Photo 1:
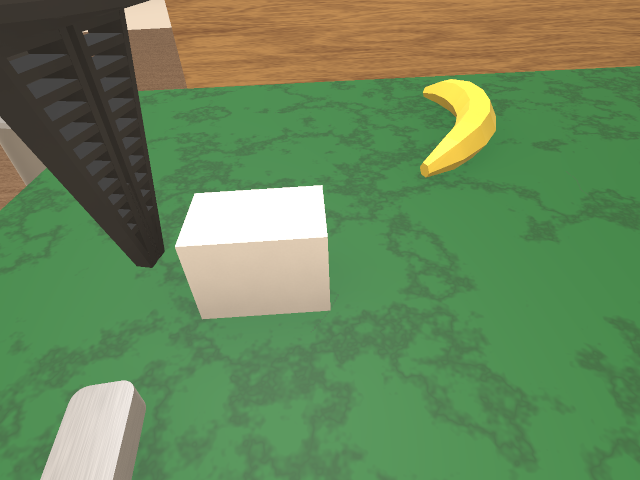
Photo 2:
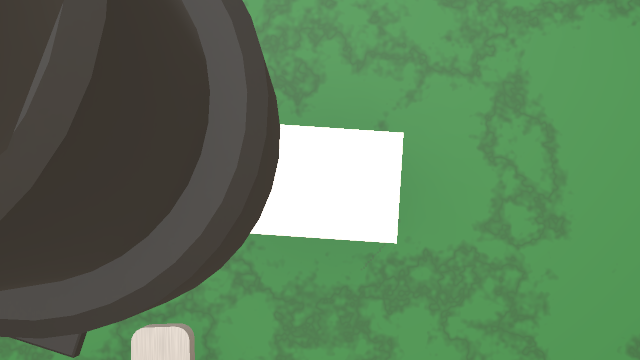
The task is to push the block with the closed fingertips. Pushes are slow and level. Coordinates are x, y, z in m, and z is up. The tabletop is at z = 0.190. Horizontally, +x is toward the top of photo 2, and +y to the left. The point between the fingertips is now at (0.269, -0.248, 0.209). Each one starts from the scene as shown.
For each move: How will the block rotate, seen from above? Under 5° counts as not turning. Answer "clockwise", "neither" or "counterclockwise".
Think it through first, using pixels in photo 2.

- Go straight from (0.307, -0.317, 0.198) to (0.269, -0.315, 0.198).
Center of mass: (314, 185)
Path: (372, 66) to (365, 171)
Looking along the push, its line passes 0.018 m left of the center of mass.
Pushing on the left turns it clockwise.
Answer: clockwise

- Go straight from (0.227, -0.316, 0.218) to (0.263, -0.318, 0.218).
Center of mass: (314, 185)
Path: (372, 292) to (379, 185)
Looking along the push, its line passes 0.022 m right of the center of mass.
Pushing on the right turns it counterclockwise.
Answer: counterclockwise

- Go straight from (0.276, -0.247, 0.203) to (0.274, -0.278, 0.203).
Center of mass: (314, 185)
Path: (175, 148) to (261, 154)
Looking along the push, its line passes 0.010 m left of the center of mass.
Pushing on the left turns it clockwise.
Answer: clockwise

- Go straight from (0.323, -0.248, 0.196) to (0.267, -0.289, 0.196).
Center of mass: (314, 185)
Path: (180, 23) to (294, 176)
Looking along the push, its line passes 0.004 m right of the center of mass.
The fingertip meets that side 40° from head-on, so it slides along it, and the force ends up right of the center of mass.
That turns it counterclockwise.
Answer: counterclockwise

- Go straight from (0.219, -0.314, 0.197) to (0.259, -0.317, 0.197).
Center of mass: (314, 185)
Path: (363, 310) to (370, 199)
Looking along the push, its line passes 0.020 m right of the center of mass.
Pushing on the right turns it counterclockwise.
Answer: counterclockwise

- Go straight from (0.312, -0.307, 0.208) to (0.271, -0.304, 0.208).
Center of mass: (314, 185)
Path: (344, 46) to (335, 161)
Looking along the push, its line passes 0.007 m left of the center of mass.
Pushing on the left turns it clockwise.
Answer: clockwise

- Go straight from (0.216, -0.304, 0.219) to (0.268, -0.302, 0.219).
Center of mass: (314, 185)
Path: (338, 324) to (329, 170)
Looking along the push, its line passes 0.005 m right of the center of mass.
Pushing on the right turns it counterclockwise.
Answer: counterclockwise
